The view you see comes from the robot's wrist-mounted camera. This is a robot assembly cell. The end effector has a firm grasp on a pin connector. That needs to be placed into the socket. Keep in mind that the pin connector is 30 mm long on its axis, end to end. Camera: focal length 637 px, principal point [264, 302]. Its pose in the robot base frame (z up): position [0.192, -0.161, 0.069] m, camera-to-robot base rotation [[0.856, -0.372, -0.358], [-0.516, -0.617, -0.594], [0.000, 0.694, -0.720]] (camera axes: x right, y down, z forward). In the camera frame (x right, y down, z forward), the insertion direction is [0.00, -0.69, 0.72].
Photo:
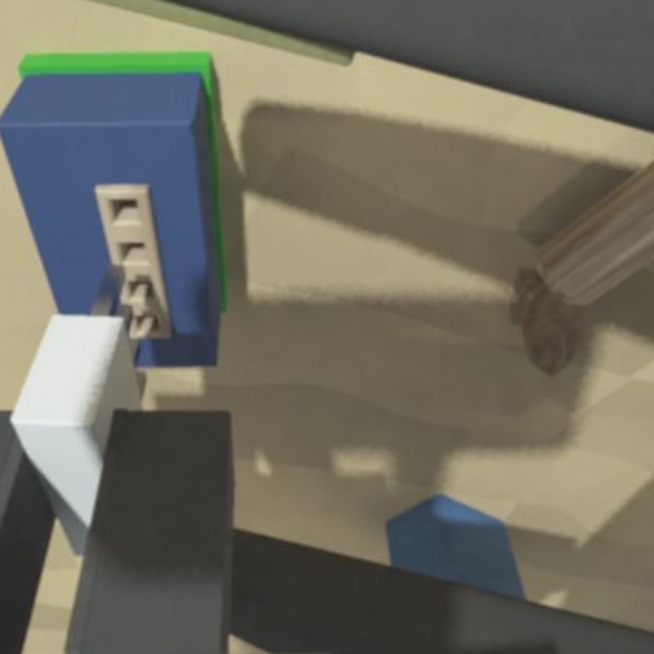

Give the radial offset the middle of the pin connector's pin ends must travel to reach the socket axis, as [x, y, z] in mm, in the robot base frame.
[3.8, 4.2, 0.0]
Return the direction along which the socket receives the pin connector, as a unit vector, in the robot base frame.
[0.00, 0.00, -1.00]
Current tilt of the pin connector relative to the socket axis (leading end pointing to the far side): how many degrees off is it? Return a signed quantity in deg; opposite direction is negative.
-1
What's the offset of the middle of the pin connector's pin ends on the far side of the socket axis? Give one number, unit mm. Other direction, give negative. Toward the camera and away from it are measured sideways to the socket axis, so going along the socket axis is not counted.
5.6
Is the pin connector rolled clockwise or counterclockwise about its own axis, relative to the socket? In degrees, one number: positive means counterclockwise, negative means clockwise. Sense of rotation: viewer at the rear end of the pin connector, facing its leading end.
-1
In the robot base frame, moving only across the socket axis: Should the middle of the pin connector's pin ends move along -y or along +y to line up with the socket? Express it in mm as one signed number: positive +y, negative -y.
4.2
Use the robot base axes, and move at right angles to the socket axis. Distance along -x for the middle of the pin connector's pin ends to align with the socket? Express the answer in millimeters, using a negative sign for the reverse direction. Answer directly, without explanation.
-3.8
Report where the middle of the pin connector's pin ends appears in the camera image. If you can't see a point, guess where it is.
[129, 327]
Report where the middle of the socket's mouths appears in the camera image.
[137, 273]
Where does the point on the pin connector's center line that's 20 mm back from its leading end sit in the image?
[100, 432]
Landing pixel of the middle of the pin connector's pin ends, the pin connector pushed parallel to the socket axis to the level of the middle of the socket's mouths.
[135, 298]
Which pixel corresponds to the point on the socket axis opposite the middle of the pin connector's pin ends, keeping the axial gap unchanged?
[131, 302]
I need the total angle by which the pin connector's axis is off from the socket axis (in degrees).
3
